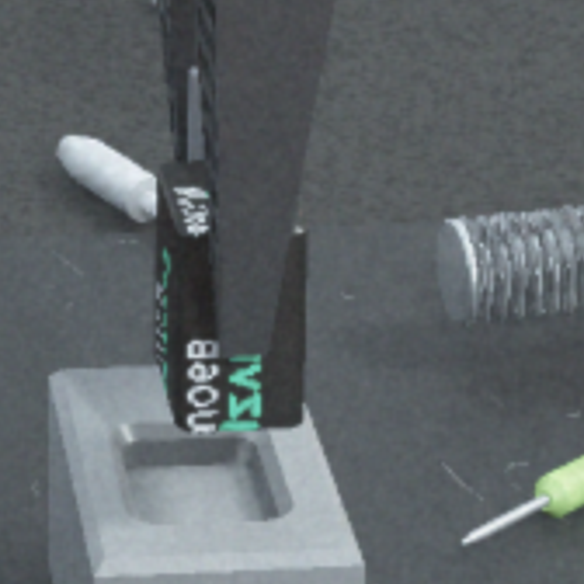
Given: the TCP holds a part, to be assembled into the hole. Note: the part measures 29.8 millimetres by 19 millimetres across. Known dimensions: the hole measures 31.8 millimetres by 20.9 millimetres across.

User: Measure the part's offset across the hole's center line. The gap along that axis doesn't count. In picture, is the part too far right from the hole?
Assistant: Yes

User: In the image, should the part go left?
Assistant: Yes

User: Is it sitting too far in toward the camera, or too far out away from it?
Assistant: Too far in toward the camera

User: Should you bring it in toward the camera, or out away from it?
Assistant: Out away from it
